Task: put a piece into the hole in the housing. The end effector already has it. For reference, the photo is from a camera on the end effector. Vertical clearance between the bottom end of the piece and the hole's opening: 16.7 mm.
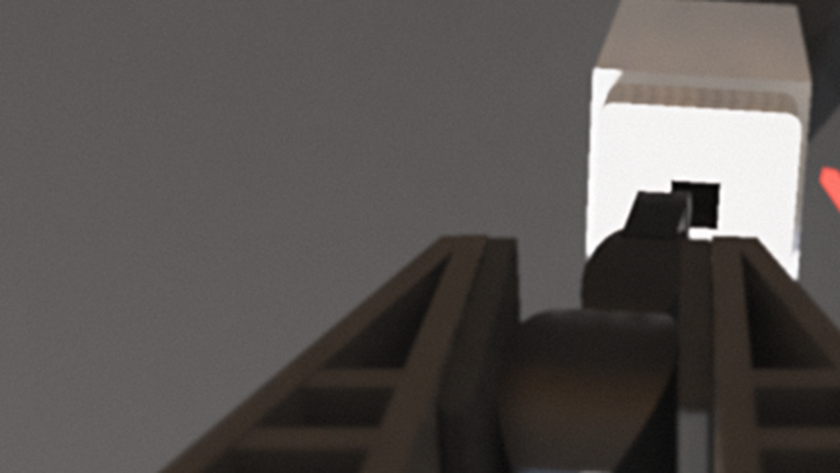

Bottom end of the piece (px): [664, 213]
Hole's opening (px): [694, 205]
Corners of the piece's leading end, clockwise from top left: [637, 188], [690, 191], [691, 238], [638, 235]
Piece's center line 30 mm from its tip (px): [589, 434]
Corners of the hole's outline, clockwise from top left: [671, 179], [720, 183], [717, 229], [668, 226]
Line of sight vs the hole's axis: 19.0 deg
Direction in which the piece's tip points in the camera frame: [0.14, -0.40, 0.90]
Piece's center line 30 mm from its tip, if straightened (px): [641, 375]
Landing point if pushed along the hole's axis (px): [673, 153]
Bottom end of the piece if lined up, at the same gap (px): [689, 271]
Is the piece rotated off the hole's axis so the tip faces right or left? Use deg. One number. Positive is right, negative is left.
5.5
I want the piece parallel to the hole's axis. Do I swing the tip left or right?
Left
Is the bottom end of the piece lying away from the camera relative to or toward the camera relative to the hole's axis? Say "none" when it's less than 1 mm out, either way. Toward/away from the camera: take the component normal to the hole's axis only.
Toward
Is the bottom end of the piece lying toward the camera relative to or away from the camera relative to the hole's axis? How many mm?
Toward, 4.7 mm
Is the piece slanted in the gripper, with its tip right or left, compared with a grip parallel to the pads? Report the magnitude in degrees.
Right, 8.1 deg
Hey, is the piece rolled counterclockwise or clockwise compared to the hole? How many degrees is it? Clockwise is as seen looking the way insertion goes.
Counterclockwise, 3.1 deg
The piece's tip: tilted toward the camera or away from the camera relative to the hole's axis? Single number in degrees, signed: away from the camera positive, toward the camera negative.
-8.8
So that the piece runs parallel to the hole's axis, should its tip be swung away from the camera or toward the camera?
Away
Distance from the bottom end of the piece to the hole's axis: 5.4 mm
